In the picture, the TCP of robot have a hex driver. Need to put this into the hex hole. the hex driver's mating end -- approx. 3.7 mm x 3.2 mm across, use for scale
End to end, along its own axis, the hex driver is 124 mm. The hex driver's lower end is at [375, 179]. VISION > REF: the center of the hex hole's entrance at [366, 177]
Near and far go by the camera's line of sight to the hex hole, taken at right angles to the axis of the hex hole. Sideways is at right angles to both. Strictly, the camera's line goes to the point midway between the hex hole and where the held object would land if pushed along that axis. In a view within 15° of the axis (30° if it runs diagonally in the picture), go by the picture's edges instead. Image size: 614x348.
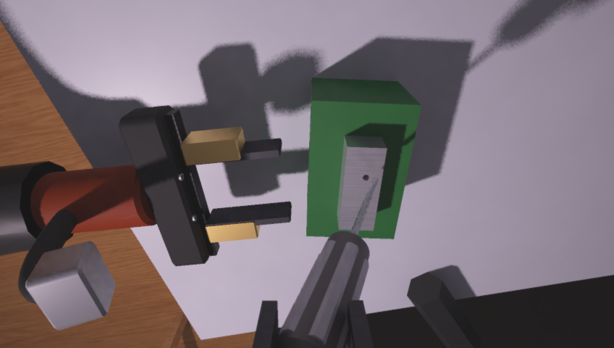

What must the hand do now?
Swing the hex driver's back end 18° to the right and 9° away from the viewer, pivoting on its tip. Roll it 3° clockwise, as seen from its back end. Shift the hex driver 5 mm to the left and 2 mm away from the viewer. Then push it straight in.
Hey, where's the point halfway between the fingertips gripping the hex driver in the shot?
[312, 324]
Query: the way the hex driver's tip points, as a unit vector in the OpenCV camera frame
[0.34, -0.42, 0.84]
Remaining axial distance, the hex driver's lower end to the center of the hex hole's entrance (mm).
8 mm
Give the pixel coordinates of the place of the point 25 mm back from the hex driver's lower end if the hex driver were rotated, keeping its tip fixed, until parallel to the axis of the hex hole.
[383, 202]
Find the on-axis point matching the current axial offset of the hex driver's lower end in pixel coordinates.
[368, 184]
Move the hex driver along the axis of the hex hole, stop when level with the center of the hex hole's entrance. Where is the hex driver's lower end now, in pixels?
[373, 172]
